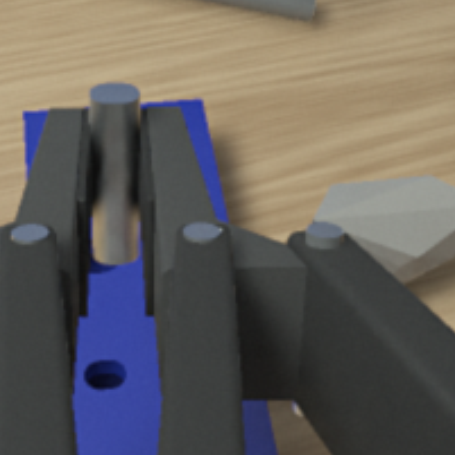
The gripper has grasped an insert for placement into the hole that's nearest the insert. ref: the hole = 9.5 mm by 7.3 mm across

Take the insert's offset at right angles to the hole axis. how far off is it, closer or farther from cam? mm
farther, 1.5 mm
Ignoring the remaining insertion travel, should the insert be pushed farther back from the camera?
No.
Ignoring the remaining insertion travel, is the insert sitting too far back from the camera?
Yes.
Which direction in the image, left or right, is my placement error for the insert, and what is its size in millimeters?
Right, 2.7 mm
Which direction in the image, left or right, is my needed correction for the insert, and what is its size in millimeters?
Left, 2.7 mm
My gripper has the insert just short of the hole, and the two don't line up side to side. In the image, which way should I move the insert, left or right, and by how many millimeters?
Left, 2.7 mm
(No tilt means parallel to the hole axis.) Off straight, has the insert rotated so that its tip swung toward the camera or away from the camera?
Toward the camera
